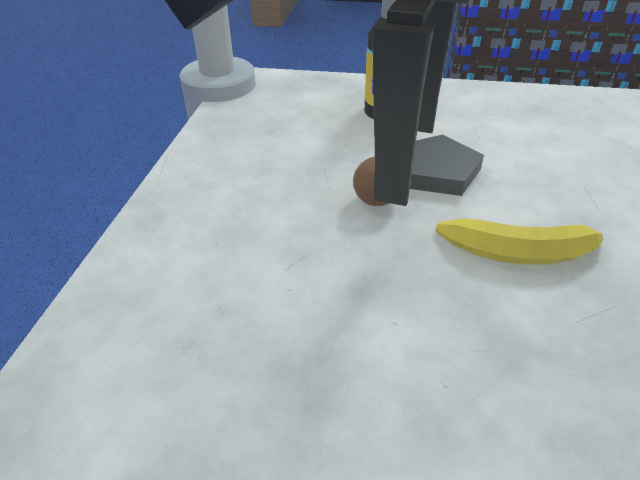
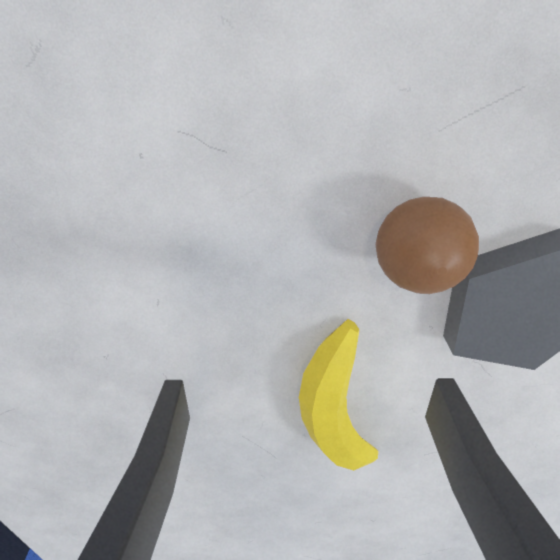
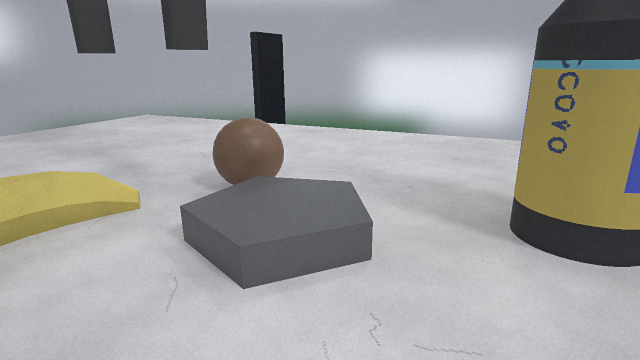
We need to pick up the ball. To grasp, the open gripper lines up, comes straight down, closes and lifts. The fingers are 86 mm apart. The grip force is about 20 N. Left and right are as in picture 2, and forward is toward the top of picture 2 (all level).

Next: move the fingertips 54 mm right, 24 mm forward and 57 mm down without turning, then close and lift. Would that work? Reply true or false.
true
